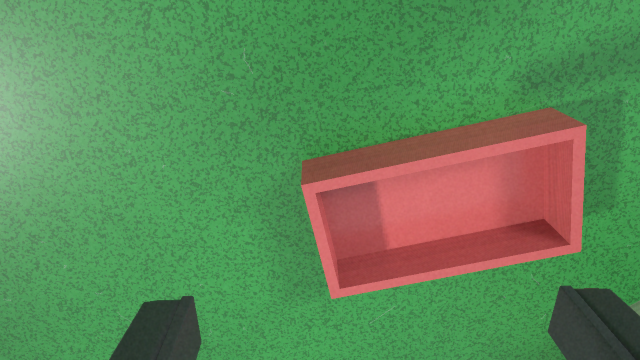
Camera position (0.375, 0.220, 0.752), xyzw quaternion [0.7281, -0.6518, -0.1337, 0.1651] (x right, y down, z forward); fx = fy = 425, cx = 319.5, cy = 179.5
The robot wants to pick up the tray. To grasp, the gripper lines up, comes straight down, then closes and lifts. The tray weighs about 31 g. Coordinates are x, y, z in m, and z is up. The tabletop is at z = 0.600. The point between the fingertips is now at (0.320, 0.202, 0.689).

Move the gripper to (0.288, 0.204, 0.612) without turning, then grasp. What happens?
It's held firmly, and lifts cleanly.

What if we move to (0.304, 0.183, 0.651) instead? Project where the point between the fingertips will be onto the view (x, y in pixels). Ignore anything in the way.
(412, 267)

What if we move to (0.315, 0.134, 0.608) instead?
(519, 185)

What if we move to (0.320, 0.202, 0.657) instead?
(358, 225)

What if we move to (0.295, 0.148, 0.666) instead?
(543, 338)

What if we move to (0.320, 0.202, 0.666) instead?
(362, 244)
